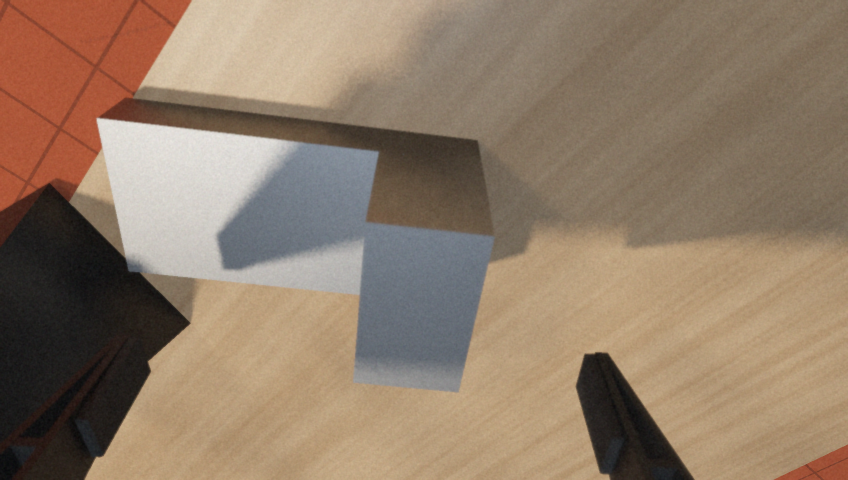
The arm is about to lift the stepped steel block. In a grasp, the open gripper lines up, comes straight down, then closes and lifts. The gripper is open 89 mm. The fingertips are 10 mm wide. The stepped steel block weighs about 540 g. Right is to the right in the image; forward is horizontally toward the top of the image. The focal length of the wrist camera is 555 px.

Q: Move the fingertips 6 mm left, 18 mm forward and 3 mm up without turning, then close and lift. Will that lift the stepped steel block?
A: No

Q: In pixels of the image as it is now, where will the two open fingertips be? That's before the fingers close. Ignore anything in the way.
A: (76, 293) and (563, 311)

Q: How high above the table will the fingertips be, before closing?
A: 45 mm
